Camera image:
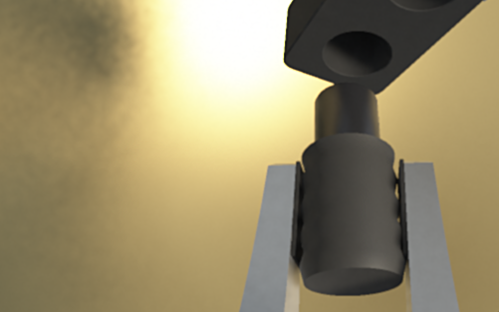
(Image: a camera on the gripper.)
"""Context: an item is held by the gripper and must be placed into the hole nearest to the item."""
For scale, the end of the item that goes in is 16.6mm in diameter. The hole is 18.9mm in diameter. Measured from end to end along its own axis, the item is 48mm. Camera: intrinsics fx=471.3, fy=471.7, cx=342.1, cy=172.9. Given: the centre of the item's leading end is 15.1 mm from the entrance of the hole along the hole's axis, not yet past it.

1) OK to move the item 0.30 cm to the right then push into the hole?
Not yet. Swing the item's rear end 3 degrees to the left and 4 degrees away from the viewer, pivoting on its leading end. Then make that move, and guide it straight in.
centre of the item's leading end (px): [345, 102]
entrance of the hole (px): [357, 55]
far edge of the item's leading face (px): [346, 119]
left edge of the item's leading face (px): [315, 103]
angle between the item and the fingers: 5 degrees
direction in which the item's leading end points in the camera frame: [-0.03, -0.87, 0.49]
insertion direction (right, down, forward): [0.01, -0.90, 0.43]
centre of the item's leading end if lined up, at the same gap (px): [357, 101]
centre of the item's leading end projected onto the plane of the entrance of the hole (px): [346, 56]
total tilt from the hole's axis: 5 degrees
